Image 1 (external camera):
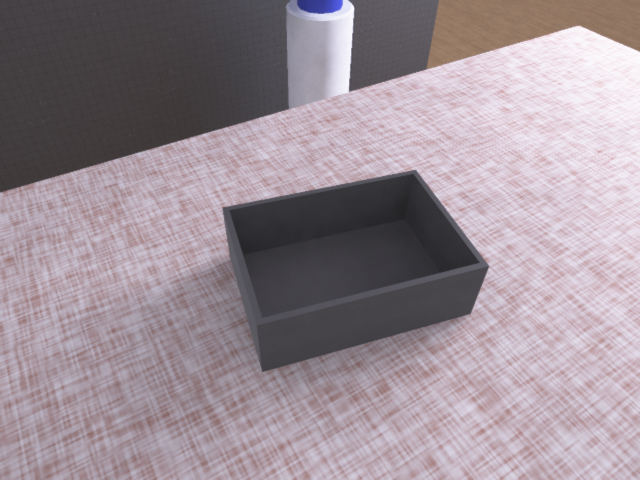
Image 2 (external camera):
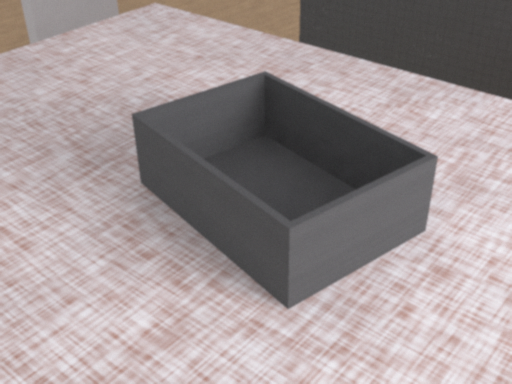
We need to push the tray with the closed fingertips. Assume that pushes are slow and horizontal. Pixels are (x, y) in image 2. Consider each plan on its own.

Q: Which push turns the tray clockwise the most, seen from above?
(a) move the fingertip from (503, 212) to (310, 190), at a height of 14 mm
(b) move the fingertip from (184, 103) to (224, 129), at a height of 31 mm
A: (a)
